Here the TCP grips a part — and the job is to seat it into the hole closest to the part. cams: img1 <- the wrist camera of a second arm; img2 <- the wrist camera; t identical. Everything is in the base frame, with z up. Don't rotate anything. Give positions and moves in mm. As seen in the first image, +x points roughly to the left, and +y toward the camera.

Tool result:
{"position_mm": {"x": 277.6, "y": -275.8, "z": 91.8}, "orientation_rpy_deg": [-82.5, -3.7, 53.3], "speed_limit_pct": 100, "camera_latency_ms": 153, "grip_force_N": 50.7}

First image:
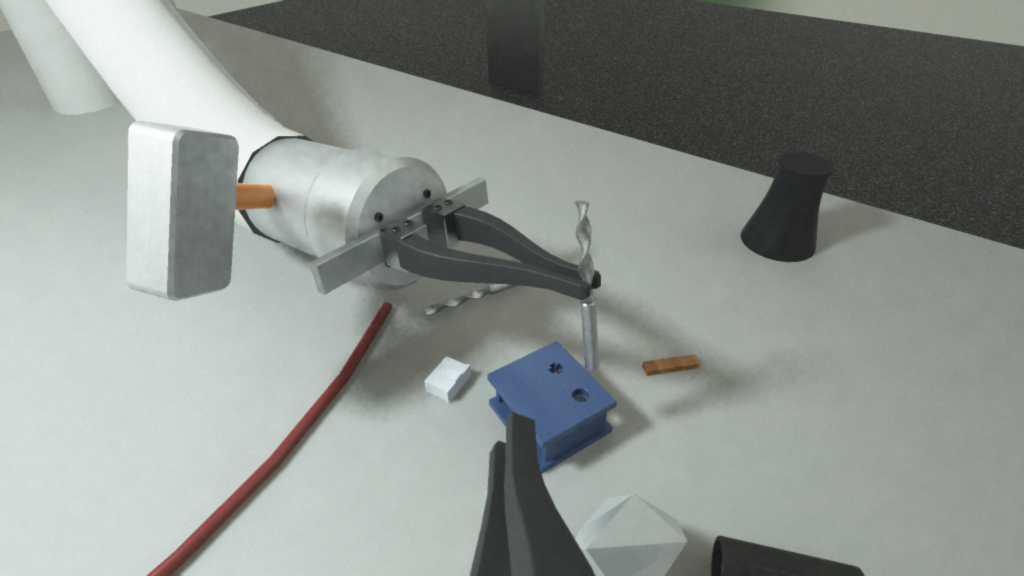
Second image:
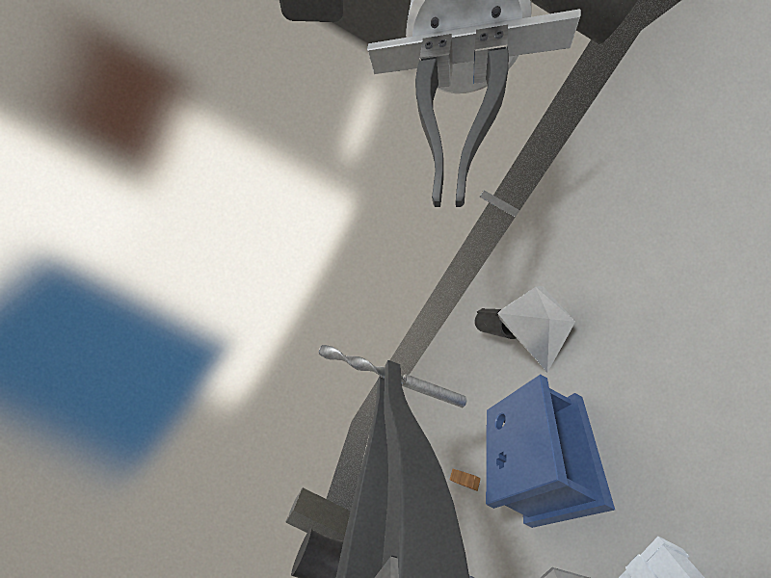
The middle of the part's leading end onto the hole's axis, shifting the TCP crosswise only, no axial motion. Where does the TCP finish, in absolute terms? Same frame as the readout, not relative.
{"x": 281.4, "y": -276.2, "z": 91.8}

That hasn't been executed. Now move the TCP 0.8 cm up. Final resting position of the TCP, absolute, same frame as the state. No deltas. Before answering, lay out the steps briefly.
Now at {"x": 277.6, "y": -275.8, "z": 91.8}
Move by {"x": 0.0, "y": 0.0, "z": 8.0}
x: 277.6 + 0.0 = 277.6
y: -275.8 + 0.0 = -275.8
z: 91.8 + 8.0 = 99.8
=> {"x": 277.6, "y": -275.8, "z": 99.8}
